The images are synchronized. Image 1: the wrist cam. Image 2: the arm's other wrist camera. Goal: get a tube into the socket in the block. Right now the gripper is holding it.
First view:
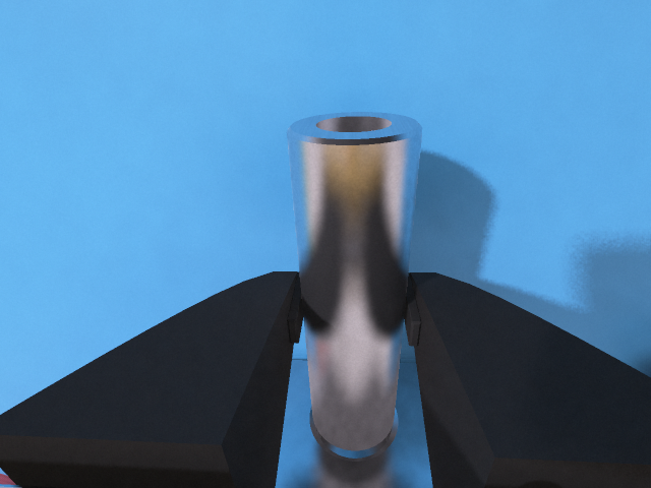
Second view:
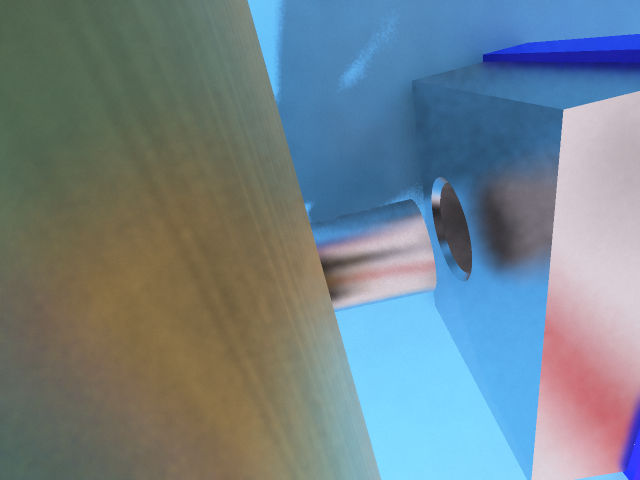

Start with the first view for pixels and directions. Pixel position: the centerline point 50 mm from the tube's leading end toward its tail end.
[353, 283]

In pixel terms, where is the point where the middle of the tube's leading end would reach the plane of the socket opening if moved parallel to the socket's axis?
[352, 427]

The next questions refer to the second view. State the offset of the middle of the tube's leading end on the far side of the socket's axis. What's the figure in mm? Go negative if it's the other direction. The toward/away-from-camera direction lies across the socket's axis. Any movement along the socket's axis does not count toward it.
-3.6

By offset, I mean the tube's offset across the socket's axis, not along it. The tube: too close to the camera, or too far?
Too close

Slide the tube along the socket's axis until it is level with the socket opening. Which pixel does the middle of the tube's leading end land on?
[455, 237]

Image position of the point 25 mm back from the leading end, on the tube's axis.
[331, 264]

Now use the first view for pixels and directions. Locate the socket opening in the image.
[353, 415]

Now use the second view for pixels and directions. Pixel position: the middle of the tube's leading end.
[420, 244]

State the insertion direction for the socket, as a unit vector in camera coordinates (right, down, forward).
[0.97, -0.22, -0.07]

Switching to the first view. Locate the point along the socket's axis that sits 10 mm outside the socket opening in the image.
[353, 397]

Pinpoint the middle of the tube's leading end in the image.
[352, 409]

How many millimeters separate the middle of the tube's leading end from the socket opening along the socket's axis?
9.7 mm

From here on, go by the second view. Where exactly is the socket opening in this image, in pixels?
[449, 229]

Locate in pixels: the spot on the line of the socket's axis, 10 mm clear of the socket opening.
[414, 237]
